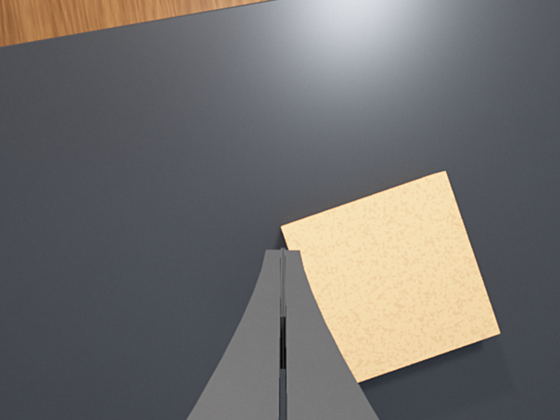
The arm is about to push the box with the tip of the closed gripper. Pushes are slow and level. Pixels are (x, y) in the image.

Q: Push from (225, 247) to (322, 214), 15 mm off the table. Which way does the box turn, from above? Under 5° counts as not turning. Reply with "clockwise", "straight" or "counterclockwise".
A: clockwise
